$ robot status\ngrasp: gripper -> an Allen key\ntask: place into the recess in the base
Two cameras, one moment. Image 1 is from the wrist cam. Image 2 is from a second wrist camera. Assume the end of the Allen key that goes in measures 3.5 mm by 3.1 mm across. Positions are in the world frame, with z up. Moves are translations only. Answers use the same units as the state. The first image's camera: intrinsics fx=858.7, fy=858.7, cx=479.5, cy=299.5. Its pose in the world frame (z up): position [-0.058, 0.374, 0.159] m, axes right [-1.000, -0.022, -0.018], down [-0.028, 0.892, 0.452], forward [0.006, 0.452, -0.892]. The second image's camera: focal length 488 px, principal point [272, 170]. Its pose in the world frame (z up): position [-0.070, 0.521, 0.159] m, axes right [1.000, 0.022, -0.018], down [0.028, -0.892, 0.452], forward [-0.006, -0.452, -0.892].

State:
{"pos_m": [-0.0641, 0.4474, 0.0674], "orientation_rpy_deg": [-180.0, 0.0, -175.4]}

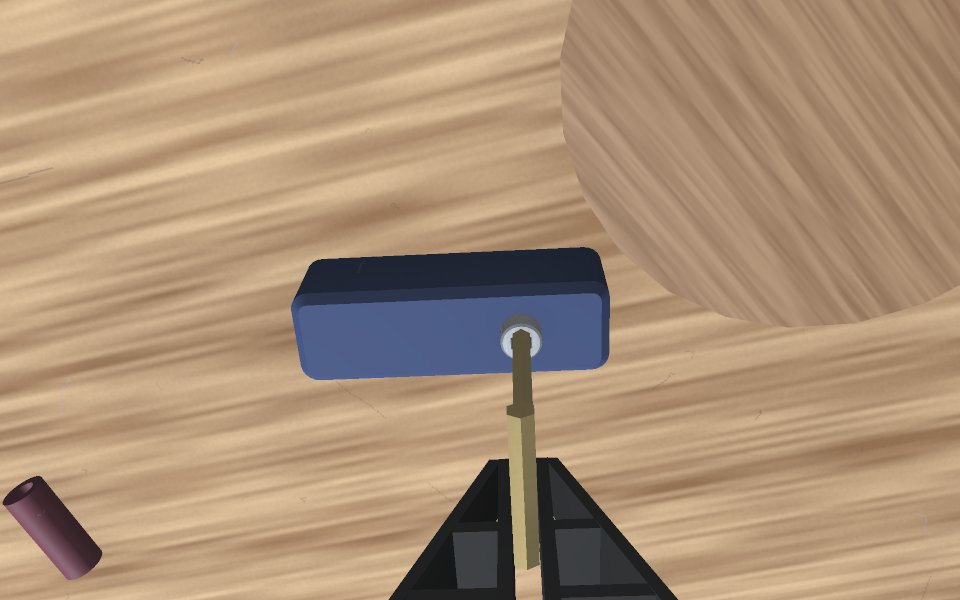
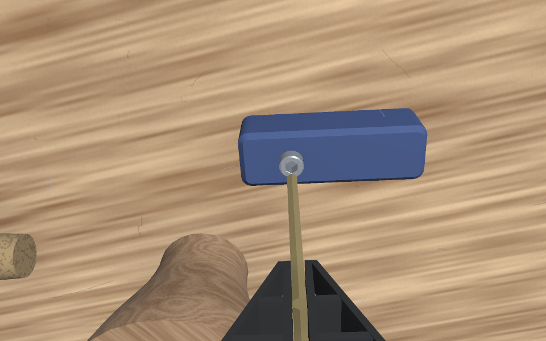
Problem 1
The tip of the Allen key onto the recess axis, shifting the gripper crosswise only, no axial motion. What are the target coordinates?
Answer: [-0.0643, 0.4500, 0.0674]
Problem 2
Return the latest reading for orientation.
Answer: [-180.0, 0.0, -175.4]
